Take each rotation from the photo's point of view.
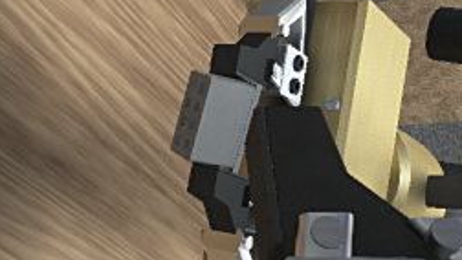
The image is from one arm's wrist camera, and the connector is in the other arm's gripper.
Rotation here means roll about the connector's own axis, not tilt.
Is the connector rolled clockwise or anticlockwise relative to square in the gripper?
Clockwise
